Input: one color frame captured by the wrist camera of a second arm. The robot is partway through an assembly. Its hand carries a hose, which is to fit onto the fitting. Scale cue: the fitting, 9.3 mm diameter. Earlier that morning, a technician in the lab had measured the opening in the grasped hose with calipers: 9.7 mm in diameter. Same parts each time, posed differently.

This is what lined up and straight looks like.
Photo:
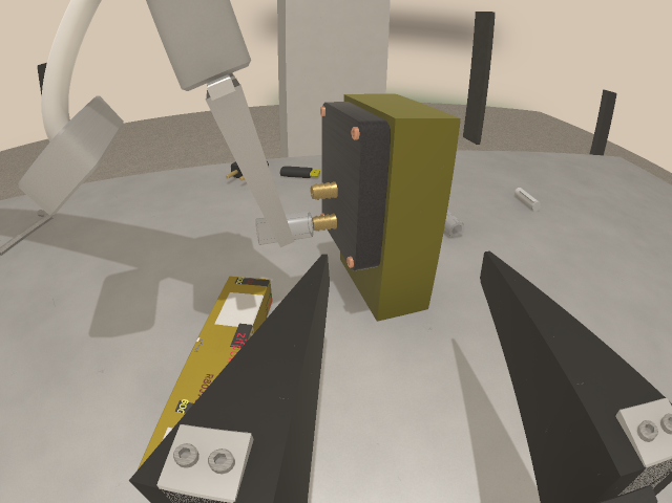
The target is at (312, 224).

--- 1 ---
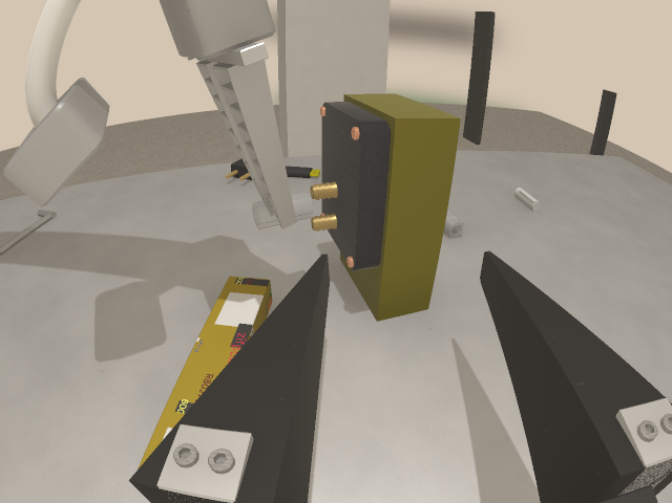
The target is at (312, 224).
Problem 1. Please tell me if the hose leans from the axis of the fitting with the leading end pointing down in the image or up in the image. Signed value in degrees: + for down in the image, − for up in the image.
-4.5
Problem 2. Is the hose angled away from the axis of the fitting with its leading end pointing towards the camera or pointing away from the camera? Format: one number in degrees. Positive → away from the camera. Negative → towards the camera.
+10.4
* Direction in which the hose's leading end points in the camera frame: [0.87, -0.24, 0.42]

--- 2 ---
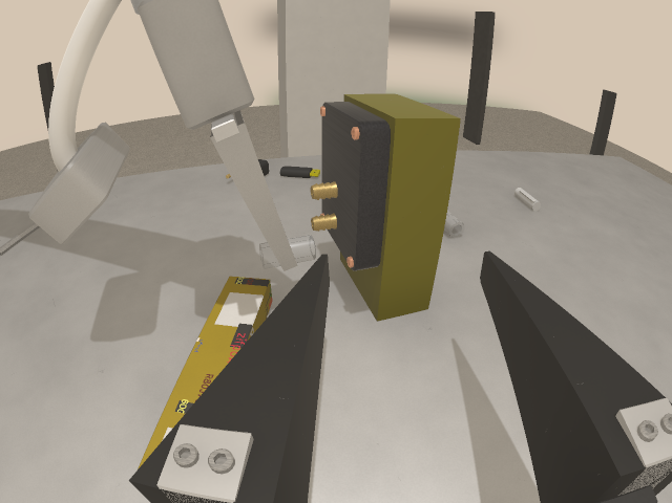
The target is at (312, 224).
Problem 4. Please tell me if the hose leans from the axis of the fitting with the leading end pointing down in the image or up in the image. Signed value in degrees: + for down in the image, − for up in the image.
-1.4
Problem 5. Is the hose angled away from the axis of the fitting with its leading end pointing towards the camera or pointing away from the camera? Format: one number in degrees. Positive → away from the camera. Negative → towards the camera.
+2.0
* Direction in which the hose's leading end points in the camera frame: [0.94, -0.18, 0.30]

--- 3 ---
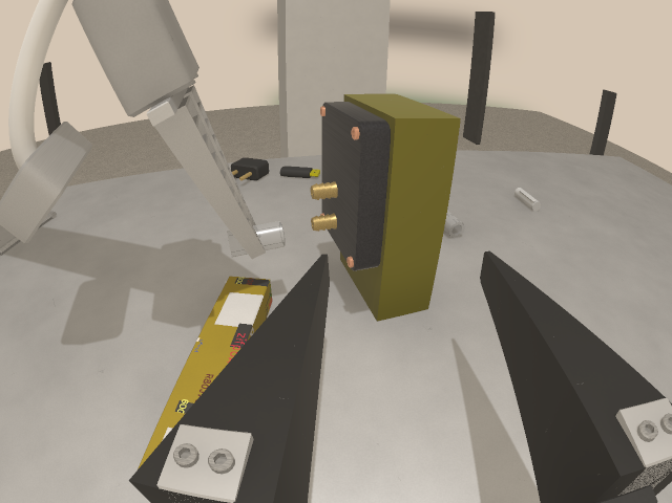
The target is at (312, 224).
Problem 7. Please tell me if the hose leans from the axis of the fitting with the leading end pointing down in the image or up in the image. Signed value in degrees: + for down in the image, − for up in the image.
-2.5
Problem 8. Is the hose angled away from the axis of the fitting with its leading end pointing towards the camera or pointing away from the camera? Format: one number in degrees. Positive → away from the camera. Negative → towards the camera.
+0.8
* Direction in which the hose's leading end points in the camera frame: [0.94, -0.19, 0.27]

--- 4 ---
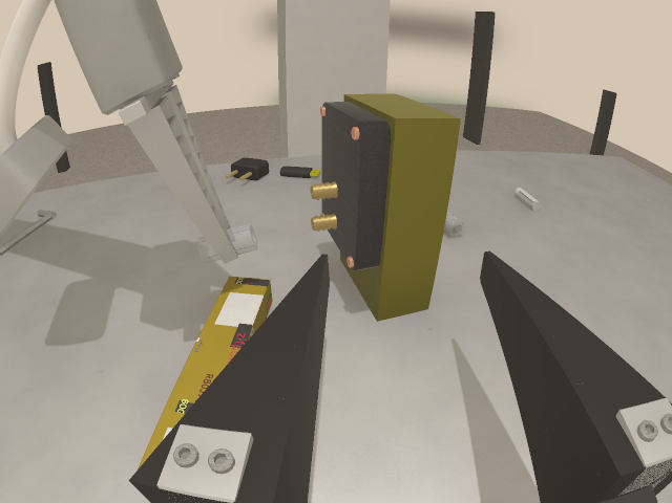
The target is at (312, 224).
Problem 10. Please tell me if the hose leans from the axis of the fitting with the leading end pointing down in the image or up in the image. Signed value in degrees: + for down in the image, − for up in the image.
-6.2
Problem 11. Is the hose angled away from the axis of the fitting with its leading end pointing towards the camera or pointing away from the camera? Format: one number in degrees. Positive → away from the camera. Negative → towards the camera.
-13.6
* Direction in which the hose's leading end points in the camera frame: [0.97, -0.25, 0.02]

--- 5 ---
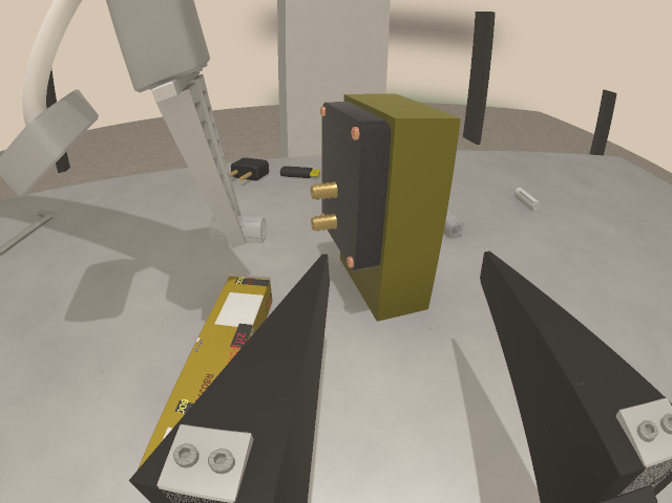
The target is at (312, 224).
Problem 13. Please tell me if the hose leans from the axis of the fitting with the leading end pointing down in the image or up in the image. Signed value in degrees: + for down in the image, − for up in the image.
+10.0
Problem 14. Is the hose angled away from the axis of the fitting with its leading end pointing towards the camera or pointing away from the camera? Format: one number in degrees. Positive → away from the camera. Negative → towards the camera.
-18.8
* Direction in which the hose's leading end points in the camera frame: [1.00, 0.04, -0.04]

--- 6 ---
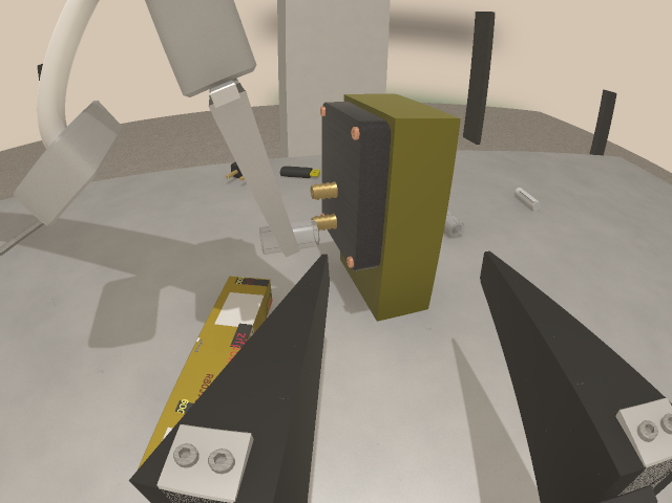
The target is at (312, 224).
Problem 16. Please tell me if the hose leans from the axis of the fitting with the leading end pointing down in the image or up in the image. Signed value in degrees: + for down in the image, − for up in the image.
0.0
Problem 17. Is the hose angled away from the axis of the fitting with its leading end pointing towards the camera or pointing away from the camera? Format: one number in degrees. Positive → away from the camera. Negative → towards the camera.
0.0
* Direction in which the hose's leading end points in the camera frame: [0.95, -0.15, 0.27]

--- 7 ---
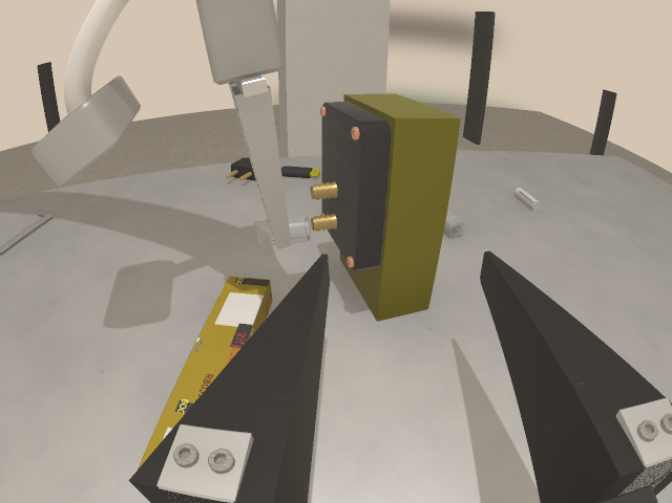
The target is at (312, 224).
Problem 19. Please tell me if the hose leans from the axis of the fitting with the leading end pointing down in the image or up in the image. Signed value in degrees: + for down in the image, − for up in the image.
+1.8
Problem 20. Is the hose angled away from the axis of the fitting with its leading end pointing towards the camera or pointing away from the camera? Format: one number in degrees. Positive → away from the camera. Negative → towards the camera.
+0.7
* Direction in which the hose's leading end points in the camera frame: [0.95, -0.12, 0.28]
